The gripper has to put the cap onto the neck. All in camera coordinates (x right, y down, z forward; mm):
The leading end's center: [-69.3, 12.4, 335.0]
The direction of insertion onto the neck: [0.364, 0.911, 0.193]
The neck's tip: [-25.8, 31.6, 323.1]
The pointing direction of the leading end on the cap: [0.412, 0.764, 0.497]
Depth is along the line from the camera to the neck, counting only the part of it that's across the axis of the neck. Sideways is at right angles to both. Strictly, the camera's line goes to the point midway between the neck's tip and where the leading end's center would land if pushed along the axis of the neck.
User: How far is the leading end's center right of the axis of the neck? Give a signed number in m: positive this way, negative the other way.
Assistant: -0.030
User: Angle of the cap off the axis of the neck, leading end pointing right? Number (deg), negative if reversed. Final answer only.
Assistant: 9
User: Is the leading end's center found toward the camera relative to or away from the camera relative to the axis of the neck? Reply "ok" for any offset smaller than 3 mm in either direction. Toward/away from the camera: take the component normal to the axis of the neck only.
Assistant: Away
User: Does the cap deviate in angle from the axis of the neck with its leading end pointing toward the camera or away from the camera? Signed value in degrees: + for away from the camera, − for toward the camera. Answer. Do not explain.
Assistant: 18
